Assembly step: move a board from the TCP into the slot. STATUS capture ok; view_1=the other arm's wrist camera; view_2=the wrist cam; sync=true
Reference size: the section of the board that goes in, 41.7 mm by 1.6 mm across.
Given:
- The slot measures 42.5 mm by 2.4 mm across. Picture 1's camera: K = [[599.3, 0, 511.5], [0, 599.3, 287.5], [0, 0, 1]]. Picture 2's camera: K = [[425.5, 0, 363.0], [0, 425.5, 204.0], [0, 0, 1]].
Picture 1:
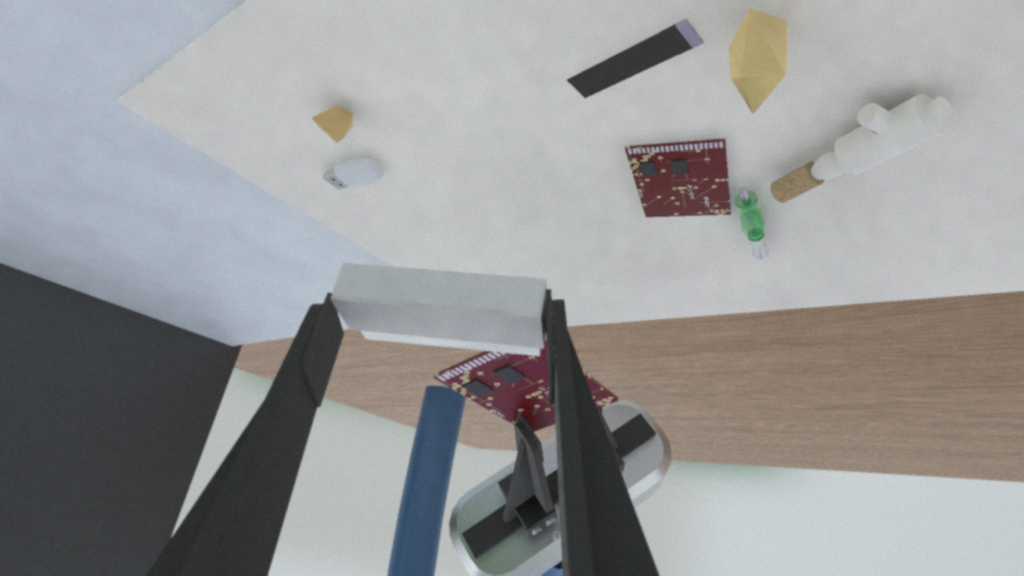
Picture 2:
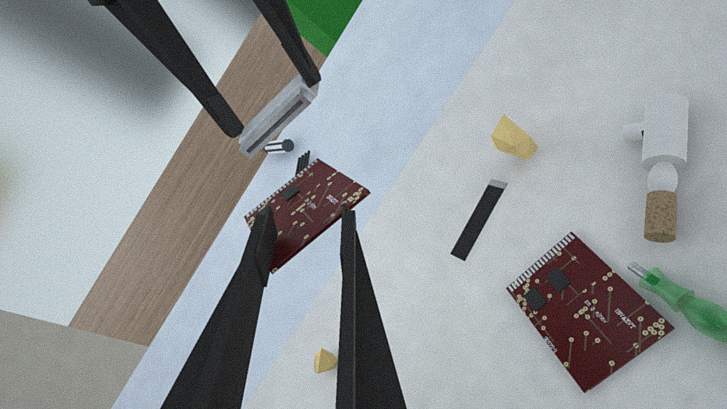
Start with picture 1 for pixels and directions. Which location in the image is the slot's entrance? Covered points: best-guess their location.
(453, 334)
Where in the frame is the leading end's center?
(480, 354)
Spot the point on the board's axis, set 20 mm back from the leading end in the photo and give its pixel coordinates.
(515, 378)
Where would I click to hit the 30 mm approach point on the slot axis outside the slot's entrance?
(469, 379)
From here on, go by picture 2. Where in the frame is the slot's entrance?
(273, 127)
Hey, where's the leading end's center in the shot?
(282, 188)
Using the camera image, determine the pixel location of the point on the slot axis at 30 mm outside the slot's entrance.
(263, 162)
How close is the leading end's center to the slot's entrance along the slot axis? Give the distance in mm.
37.6 mm
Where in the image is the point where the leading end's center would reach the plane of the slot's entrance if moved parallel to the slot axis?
(292, 142)
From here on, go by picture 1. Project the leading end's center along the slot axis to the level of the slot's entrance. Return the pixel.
(462, 295)
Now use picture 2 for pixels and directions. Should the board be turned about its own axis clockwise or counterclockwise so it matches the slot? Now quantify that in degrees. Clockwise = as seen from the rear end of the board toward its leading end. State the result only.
Counterclockwise, 14 degrees
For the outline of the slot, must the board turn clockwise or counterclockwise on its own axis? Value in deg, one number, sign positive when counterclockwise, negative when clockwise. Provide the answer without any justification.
14
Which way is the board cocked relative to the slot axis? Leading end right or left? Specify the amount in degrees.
Left, 14 degrees
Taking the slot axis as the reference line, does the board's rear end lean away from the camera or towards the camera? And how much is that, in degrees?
Towards, 29 degrees
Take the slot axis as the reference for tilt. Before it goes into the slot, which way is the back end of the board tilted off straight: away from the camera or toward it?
The back end is tilted 29° toward the camera.
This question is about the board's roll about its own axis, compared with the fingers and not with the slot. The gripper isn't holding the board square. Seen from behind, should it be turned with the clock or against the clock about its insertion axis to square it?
It should be turned with the clock.
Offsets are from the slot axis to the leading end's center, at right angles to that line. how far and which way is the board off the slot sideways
10.9 mm right
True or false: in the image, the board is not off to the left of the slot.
True
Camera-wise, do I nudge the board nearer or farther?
nearer
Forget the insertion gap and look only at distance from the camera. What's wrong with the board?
Too far from the camera.
